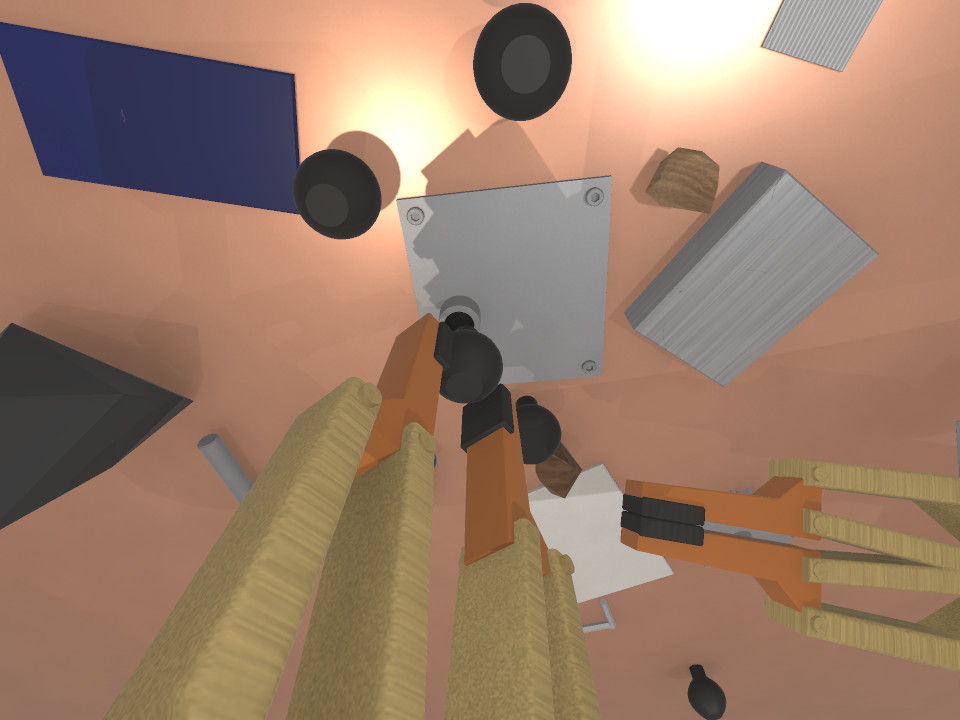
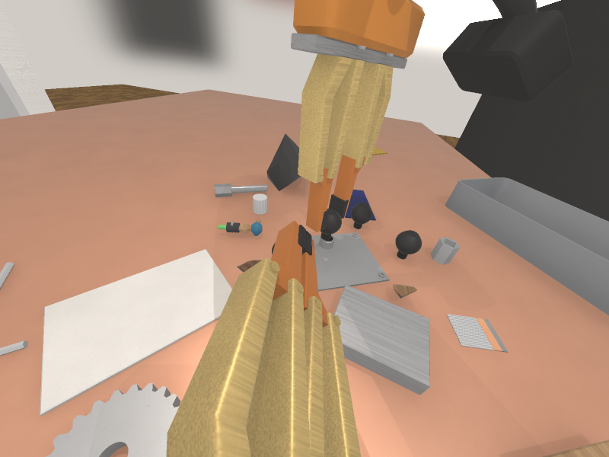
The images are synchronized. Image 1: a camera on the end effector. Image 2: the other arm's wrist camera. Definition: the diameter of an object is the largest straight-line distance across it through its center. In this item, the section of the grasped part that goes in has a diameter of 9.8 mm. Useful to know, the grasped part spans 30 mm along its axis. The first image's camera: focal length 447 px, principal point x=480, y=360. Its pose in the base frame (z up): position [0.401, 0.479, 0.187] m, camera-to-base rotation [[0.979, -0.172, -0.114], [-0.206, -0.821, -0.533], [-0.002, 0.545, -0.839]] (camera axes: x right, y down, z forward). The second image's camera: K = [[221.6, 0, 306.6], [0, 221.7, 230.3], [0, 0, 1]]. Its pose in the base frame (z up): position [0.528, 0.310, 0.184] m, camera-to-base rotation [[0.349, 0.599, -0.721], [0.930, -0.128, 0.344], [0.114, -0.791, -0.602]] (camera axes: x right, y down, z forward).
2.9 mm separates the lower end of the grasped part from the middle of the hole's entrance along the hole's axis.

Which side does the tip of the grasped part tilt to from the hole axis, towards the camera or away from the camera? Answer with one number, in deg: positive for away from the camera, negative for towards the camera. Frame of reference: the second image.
0

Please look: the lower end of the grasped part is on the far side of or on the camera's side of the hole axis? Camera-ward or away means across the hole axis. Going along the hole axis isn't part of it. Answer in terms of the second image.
Camera's side

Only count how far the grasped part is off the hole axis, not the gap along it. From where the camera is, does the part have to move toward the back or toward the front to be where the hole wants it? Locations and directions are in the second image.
back
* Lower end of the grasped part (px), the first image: x=466, y=337
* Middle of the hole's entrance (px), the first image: x=459, y=325
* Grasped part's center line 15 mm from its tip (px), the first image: x=465, y=360
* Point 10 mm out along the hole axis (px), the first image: x=458, y=339
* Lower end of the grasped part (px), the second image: x=325, y=237
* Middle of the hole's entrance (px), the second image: x=327, y=237
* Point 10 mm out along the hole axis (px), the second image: x=329, y=229
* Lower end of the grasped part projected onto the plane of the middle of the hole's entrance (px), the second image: x=325, y=239
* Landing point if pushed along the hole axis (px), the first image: x=466, y=332
